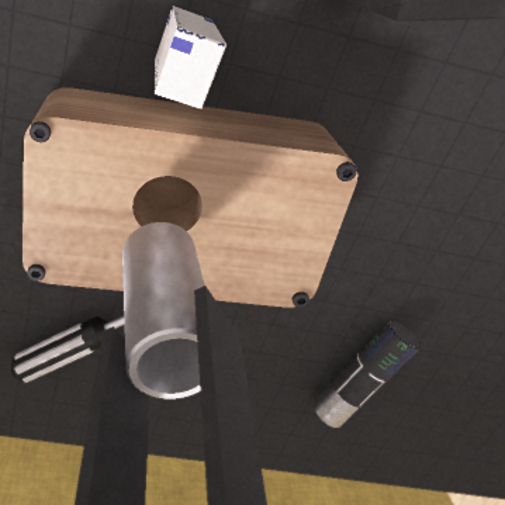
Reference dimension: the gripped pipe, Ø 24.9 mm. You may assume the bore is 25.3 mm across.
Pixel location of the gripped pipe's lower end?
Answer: [159, 253]
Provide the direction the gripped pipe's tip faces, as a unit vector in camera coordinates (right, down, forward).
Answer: [-0.10, -0.48, 0.87]
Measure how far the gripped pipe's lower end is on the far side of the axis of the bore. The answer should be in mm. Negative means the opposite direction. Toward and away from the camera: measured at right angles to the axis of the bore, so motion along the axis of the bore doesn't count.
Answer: 8.5
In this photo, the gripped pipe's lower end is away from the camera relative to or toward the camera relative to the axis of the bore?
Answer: Away
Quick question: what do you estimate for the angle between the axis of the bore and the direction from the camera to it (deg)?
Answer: 30 degrees
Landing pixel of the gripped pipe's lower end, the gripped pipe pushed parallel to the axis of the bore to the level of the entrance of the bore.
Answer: [158, 227]
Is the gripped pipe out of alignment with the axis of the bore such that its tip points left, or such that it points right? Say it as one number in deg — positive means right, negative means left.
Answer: -4
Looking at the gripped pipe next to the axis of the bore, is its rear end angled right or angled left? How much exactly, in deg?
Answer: Right, 4 degrees
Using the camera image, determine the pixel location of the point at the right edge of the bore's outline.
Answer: [202, 206]
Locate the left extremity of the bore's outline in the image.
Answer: [132, 208]
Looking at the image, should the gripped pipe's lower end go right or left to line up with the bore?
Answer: Right
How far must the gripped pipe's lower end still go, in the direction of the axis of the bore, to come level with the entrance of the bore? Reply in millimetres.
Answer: 16.5 mm
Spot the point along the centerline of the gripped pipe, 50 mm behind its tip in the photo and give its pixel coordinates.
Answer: [175, 366]
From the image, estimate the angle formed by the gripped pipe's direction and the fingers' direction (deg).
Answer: 6 degrees
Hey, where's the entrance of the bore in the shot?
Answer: [167, 207]
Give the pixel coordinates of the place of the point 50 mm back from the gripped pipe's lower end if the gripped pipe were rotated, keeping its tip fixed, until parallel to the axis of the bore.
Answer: [160, 367]
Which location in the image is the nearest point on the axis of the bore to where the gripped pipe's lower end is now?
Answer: [168, 232]
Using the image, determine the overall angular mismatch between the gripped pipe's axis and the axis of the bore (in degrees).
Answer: 4 degrees
